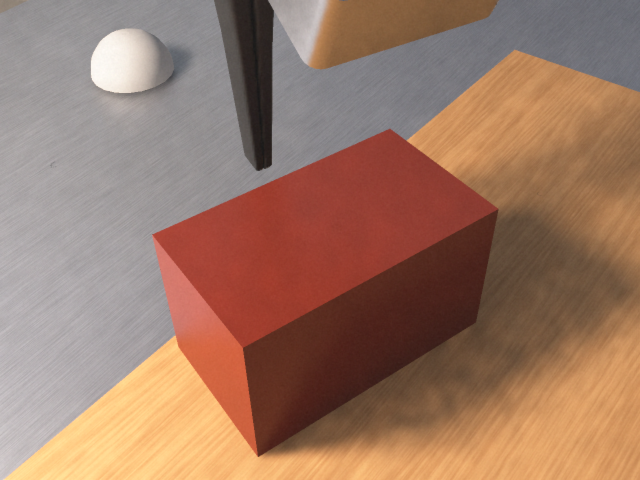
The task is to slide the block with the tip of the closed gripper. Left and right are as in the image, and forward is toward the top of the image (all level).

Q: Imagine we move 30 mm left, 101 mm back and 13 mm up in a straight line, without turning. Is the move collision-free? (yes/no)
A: no
